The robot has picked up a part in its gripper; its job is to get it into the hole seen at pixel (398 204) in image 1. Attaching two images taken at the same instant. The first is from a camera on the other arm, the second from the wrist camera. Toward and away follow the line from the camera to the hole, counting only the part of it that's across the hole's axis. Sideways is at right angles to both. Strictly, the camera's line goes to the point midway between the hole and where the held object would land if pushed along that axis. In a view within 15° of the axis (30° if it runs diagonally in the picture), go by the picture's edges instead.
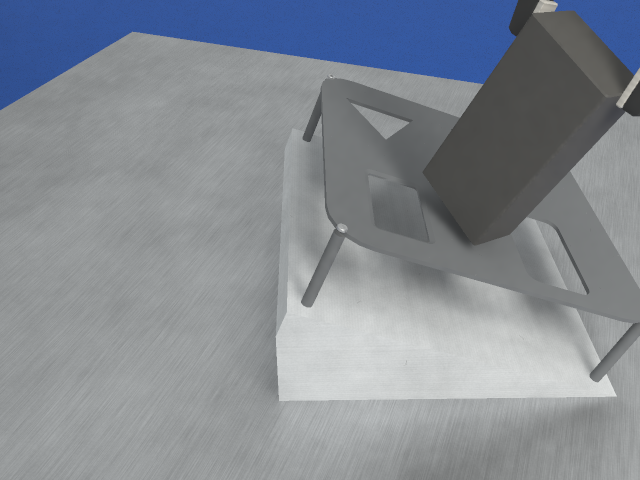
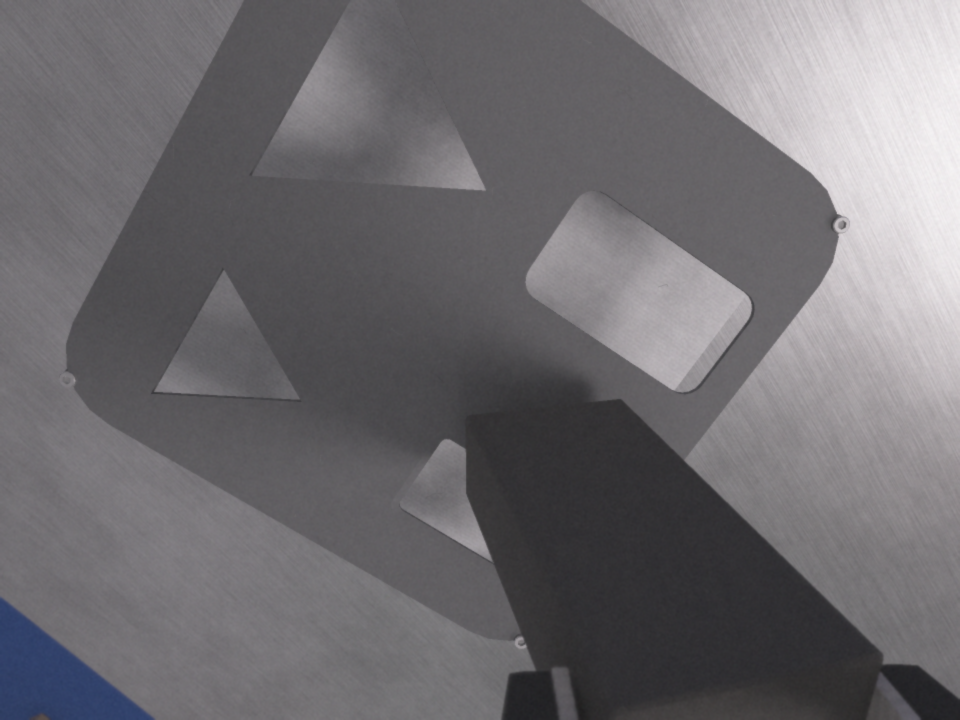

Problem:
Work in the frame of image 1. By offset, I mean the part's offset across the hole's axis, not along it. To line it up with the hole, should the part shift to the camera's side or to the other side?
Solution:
the camera's side
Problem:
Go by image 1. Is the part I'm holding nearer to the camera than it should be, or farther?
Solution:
It's farther than it should be.
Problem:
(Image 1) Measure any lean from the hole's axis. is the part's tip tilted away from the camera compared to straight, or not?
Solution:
yes
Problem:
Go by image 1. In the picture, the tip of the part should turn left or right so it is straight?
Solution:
right
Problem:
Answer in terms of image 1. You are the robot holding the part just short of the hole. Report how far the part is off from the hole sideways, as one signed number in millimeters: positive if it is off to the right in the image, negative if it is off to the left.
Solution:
+23.9 mm
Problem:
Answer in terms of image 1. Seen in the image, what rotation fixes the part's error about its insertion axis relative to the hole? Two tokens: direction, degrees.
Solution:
clockwise 35
